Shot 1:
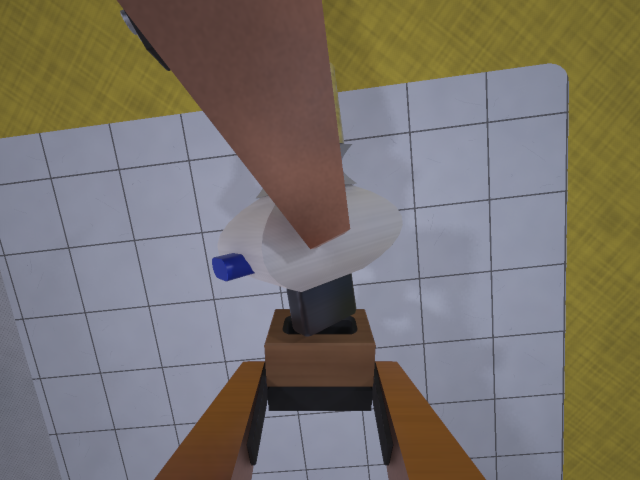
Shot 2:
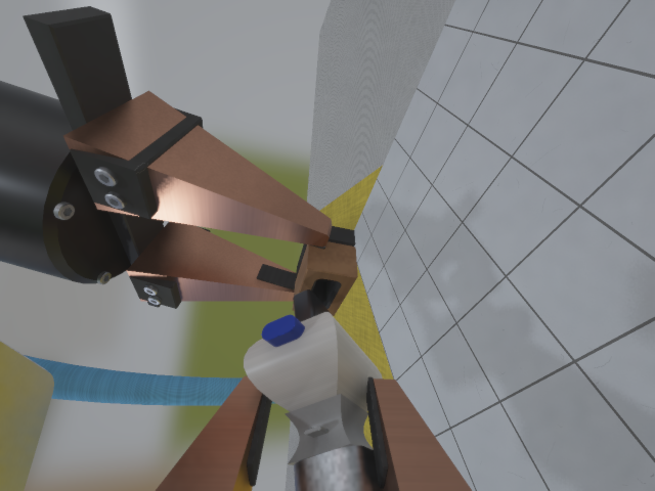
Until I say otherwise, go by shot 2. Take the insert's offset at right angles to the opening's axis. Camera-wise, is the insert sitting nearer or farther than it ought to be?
farther
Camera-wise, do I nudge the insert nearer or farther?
nearer
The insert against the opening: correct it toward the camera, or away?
toward the camera
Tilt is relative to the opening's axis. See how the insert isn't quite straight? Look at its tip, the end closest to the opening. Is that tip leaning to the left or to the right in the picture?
Left
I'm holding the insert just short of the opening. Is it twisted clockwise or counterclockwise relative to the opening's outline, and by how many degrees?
Counterclockwise, 39 degrees.
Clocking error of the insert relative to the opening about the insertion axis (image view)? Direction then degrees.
CCW 39 deg
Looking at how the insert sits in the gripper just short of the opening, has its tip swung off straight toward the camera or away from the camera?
Its tip has swung 7° away from the camera.
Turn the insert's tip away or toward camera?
toward
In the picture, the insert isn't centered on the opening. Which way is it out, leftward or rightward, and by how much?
Leftward, 3.5 mm
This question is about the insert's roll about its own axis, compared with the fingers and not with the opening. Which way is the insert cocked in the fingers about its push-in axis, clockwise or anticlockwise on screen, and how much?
anticlockwise, 26°
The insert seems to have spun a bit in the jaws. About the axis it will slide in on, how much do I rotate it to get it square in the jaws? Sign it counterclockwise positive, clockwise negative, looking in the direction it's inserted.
-26°
